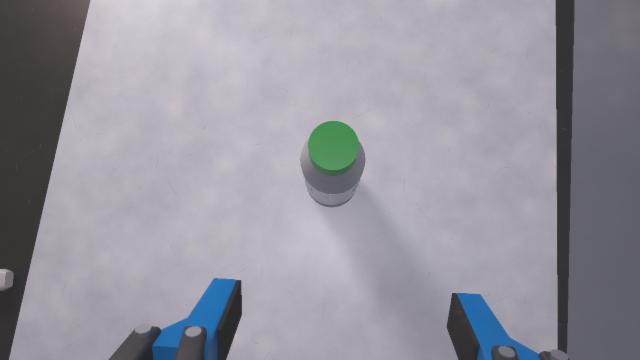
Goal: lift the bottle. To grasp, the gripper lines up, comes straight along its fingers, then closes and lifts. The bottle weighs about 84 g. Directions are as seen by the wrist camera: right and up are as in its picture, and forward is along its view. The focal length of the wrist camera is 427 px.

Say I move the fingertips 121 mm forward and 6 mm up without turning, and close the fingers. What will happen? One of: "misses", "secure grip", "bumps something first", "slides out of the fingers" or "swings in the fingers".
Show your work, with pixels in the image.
Open fingertips: [274, 238] and [392, 244]
Their height above the table: 48 mm
Way in: clear.
Between the pads: nothing. They close 26 mm to the side of it.
Answer: misses

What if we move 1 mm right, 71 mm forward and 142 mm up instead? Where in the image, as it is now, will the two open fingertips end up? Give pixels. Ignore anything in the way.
[266, 0] and [410, 6]

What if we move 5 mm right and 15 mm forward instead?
[259, 287] and [448, 298]

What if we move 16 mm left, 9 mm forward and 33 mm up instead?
[205, 208] and [400, 219]

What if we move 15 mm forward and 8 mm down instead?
[248, 307] and [438, 319]
